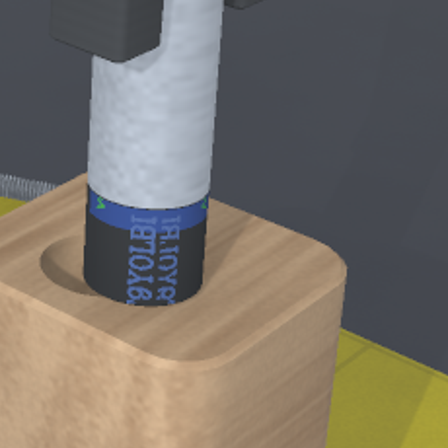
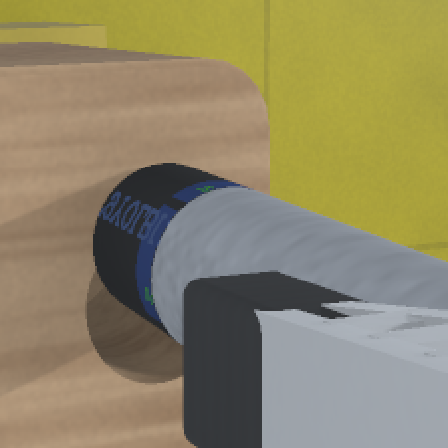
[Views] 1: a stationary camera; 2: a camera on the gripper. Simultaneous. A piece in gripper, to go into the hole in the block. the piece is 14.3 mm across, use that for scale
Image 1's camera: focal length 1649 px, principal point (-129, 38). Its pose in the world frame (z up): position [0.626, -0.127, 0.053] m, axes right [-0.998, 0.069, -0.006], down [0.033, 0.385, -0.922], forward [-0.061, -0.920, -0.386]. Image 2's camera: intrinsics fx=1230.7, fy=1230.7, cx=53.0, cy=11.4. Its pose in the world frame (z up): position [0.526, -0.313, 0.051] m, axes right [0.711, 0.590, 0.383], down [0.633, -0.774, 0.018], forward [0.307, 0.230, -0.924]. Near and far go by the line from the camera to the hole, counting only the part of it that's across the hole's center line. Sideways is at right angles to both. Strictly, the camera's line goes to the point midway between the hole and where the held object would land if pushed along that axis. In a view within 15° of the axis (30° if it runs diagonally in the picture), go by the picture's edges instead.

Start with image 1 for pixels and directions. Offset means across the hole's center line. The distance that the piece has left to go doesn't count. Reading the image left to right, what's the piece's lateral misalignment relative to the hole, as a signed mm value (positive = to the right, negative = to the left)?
+5.0 mm

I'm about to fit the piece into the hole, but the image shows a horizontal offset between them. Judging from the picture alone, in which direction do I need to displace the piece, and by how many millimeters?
Left, 5.0 mm.

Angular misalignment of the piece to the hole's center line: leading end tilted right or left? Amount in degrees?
0 deg

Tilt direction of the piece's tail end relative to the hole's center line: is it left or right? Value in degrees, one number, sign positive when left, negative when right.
0

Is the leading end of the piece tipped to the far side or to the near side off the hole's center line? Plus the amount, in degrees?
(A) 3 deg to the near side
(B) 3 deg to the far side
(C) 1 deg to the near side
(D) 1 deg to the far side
A

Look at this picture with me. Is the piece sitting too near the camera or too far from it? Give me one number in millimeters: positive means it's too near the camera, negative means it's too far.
+3.6 mm

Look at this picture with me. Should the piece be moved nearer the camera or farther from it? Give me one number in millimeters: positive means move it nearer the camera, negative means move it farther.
-3.6 mm
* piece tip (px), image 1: (142, 279)
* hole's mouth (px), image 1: (101, 264)
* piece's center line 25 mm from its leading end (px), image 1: (153, 87)
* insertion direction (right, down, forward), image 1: [0.01, 0.92, 0.39]
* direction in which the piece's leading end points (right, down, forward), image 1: [0.00, 0.94, 0.34]
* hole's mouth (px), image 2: (160, 302)
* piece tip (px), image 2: (161, 237)
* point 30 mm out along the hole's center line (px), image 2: (354, 401)
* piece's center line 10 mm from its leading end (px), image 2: (212, 263)
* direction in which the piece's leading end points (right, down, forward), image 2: [-0.35, -0.05, 0.94]
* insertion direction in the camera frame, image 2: [-0.38, -0.02, 0.92]
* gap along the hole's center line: 0.5 mm
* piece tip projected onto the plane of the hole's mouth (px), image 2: (159, 236)
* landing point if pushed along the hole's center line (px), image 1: (141, 282)

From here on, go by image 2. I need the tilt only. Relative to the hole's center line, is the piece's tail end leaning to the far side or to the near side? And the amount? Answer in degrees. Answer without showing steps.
near side, 1 deg

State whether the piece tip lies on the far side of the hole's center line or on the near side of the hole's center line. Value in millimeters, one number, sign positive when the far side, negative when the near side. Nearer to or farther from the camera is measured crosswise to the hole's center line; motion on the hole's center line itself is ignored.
-2.8

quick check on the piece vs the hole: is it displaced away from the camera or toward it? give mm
toward the camera, 2.8 mm
